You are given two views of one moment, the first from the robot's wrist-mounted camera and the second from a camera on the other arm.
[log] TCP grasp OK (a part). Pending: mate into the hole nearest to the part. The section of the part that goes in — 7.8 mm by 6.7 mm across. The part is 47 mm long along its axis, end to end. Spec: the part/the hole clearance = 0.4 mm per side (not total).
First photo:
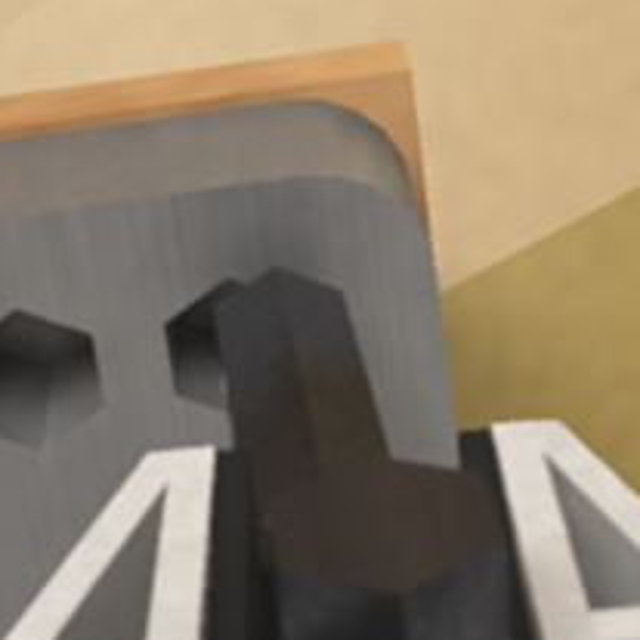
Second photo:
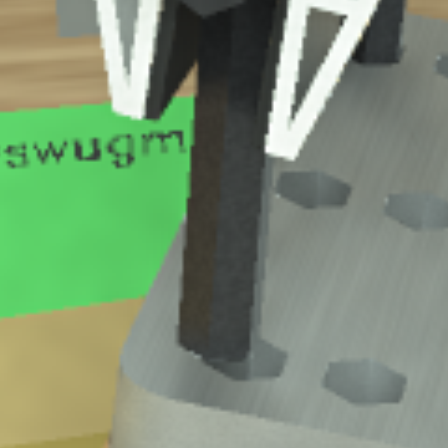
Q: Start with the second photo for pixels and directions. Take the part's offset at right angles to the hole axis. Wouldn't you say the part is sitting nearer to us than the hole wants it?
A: Yes
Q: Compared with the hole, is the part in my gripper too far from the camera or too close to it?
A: It's too close to the camera.
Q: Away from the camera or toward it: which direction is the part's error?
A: Toward the camera.
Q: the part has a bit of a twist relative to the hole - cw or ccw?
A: cw
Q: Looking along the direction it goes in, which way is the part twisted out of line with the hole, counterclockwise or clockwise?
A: It's twisted 3° clockwise out of line.
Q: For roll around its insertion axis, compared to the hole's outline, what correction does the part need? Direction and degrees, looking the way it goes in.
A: Counterclockwise 3°
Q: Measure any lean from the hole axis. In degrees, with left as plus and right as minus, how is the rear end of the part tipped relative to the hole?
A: +3°
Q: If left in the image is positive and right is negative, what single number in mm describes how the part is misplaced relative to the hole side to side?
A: +2.6 mm
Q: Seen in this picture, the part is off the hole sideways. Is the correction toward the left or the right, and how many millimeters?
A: Toward the right, 2.6 mm
